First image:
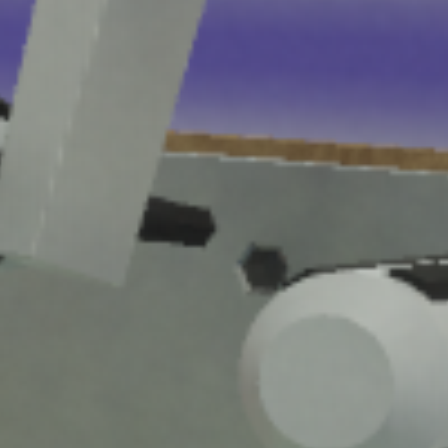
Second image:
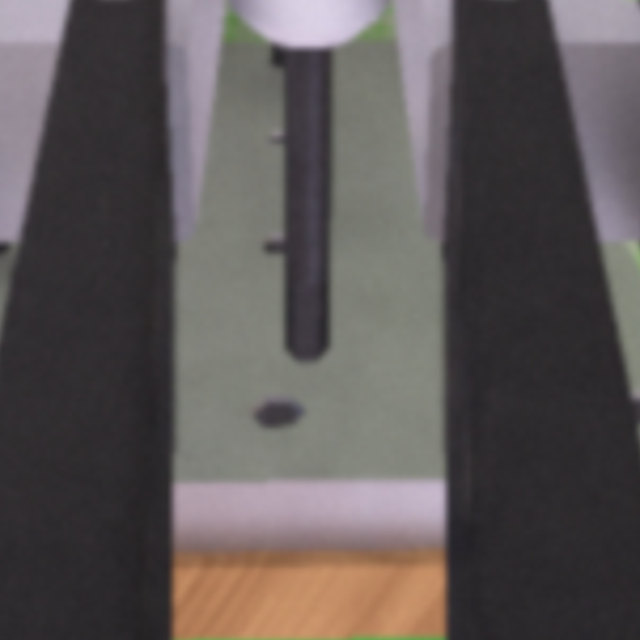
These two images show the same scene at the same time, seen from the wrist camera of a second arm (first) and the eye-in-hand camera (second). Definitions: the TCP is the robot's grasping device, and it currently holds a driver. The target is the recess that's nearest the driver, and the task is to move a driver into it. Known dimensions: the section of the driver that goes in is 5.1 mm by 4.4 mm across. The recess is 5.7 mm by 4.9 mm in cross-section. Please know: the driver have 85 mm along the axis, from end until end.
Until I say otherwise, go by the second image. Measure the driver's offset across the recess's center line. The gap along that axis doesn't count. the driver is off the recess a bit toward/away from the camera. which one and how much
toward, 4.9 mm
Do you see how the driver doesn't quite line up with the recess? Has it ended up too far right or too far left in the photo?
It's ended up too far right.
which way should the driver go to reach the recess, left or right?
left
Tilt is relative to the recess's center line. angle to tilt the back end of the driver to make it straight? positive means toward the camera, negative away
-7°
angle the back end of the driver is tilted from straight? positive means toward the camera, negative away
+7°
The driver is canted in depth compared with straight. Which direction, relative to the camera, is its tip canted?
Away from the camera
